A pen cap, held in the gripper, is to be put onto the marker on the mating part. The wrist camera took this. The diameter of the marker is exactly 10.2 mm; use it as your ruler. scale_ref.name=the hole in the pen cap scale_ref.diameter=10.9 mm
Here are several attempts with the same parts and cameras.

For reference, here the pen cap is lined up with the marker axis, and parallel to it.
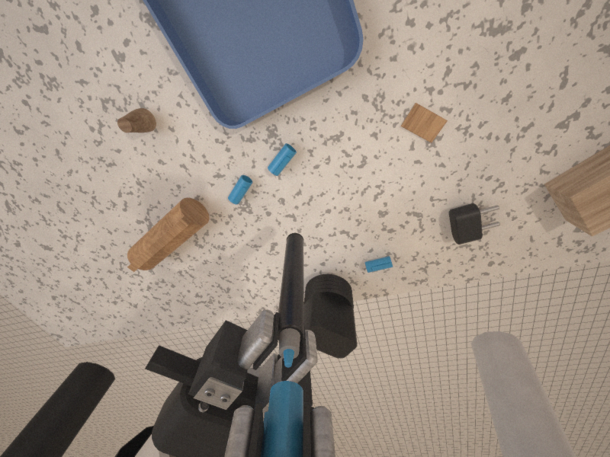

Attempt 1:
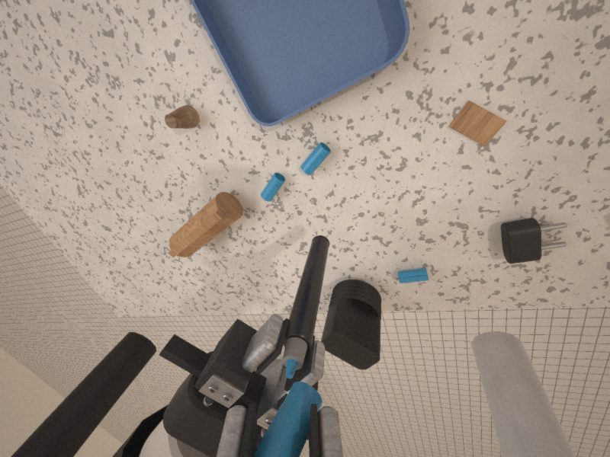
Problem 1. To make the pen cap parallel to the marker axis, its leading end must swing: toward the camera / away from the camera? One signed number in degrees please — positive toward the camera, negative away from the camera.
-3

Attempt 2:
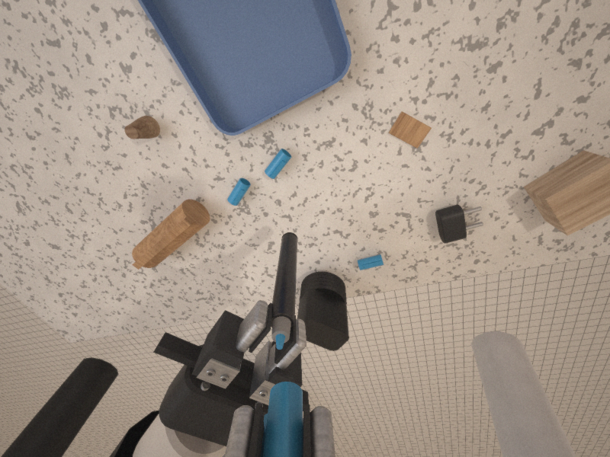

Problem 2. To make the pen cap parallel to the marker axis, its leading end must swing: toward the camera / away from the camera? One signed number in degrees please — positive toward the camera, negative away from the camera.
5

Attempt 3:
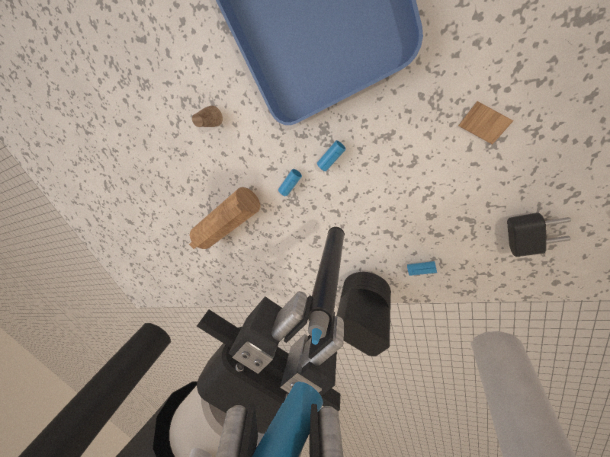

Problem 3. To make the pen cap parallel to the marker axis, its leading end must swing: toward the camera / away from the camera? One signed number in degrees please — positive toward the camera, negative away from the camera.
-3

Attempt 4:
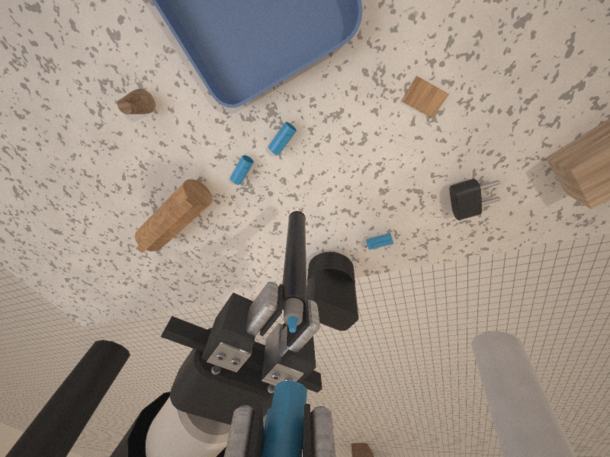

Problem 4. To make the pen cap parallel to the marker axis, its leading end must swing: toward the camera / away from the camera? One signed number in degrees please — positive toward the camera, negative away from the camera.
0

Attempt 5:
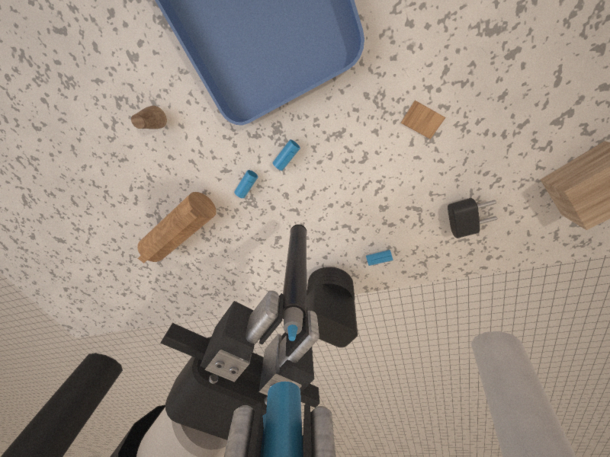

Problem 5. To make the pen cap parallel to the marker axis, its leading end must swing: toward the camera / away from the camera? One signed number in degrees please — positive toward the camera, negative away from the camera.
4

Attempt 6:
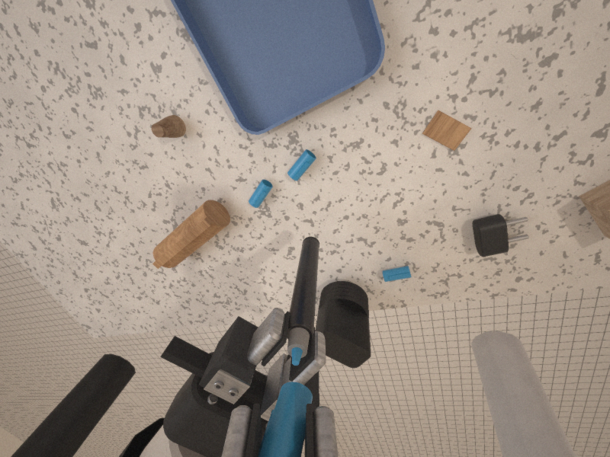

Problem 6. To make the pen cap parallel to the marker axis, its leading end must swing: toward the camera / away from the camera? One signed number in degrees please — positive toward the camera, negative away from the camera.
2

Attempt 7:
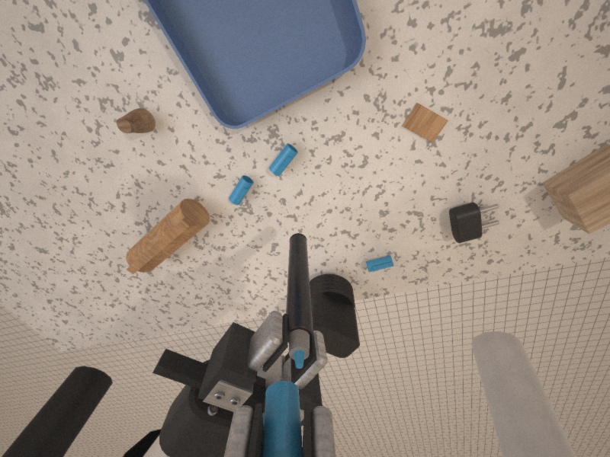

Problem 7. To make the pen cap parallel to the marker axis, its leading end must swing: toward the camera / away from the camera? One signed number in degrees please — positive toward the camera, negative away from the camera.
0
